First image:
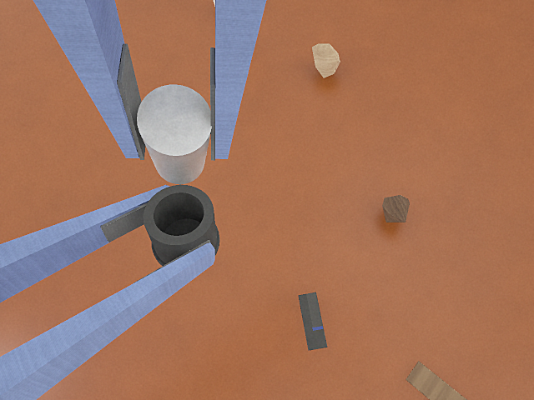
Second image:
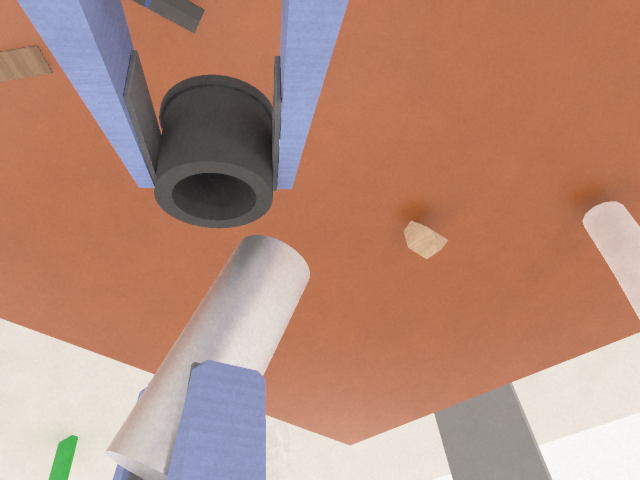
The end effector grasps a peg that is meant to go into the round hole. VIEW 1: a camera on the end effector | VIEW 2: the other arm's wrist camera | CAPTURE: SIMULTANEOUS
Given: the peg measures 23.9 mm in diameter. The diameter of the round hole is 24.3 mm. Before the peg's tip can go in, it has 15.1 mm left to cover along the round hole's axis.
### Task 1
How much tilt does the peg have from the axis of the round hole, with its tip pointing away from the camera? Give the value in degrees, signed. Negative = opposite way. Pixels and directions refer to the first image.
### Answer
27
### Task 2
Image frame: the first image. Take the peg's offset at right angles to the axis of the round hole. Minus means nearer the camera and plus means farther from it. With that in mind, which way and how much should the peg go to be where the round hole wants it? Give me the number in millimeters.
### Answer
-20.3 mm
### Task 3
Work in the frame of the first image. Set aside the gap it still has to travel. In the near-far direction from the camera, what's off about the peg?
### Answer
It's too far from the camera.
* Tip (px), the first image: (179, 160)
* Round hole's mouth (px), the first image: (178, 213)
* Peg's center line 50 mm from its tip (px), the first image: (176, 131)
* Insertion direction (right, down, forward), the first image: [-0.05, 0.55, 0.84]
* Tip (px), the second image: (273, 262)
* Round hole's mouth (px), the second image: (214, 198)
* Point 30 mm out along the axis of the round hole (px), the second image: (209, 293)
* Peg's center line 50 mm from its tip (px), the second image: (186, 419)
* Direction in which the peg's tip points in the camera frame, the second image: [0.36, -0.70, 0.62]
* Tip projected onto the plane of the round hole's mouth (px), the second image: (272, 220)
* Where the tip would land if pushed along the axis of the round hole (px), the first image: (183, 177)
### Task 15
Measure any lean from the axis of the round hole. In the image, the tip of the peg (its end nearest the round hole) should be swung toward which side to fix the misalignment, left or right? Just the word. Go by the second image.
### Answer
left
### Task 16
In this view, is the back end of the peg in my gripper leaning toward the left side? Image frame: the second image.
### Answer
Yes
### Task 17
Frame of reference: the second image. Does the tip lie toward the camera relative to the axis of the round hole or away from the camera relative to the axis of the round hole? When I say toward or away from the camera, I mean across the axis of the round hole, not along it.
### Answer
Away
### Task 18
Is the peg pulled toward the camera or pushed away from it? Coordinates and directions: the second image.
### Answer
pushed
